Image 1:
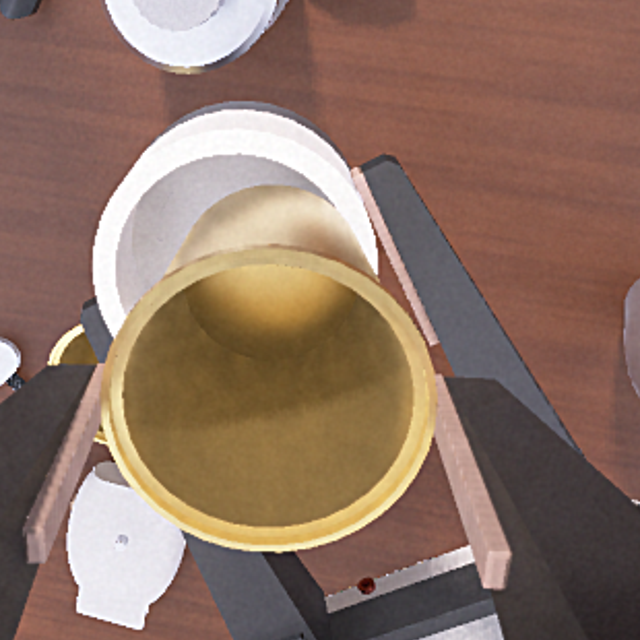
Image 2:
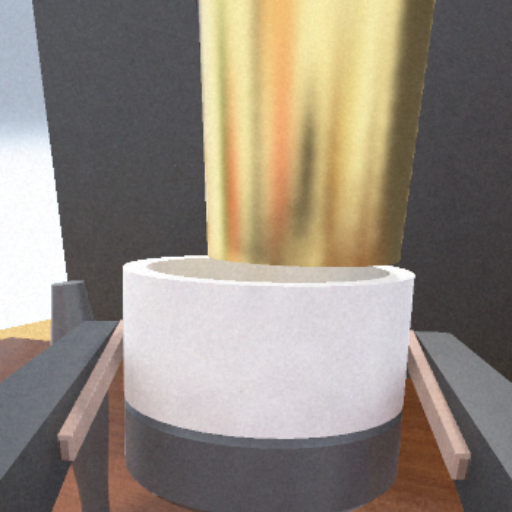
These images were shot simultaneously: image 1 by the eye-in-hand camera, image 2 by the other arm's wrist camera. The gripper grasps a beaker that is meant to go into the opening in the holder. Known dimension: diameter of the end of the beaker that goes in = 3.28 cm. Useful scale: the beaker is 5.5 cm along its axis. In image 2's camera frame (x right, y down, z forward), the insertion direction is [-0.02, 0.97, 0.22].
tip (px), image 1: [270, 277]
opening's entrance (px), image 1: [232, 274]
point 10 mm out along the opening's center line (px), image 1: [230, 292]
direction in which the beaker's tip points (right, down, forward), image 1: [0.11, -0.41, 0.90]
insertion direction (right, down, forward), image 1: [0.11, -0.41, 0.90]
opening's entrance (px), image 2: [266, 267]
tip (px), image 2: [301, 257]
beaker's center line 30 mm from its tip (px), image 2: [310, 73]
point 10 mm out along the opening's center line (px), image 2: [268, 210]
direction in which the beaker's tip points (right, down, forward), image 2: [-0.02, 0.97, 0.22]
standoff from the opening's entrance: 0.23 cm
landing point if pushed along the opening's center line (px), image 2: [301, 270]
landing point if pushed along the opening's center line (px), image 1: [270, 273]
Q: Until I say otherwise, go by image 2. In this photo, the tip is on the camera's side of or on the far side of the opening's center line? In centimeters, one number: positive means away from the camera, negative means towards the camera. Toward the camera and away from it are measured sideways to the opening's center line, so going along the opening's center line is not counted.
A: -0.26
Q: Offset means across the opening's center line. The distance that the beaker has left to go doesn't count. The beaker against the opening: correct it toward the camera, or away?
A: away
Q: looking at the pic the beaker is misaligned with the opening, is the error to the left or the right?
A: to the right
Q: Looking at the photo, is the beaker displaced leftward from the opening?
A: No
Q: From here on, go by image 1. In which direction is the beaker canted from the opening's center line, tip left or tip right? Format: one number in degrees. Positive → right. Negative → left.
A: 0
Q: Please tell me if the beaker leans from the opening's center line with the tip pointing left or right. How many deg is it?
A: 0°
